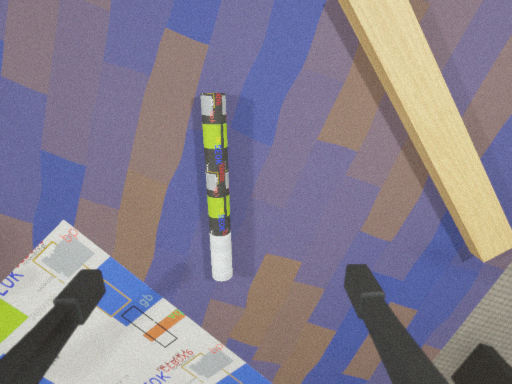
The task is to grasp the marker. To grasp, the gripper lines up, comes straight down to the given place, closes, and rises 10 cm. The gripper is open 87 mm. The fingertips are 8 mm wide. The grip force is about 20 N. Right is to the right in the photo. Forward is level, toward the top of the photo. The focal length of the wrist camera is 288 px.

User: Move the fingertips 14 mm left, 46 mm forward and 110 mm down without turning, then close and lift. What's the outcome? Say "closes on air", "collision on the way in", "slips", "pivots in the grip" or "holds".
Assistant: holds

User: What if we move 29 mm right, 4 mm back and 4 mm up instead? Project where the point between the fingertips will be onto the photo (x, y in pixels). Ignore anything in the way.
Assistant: (307, 293)
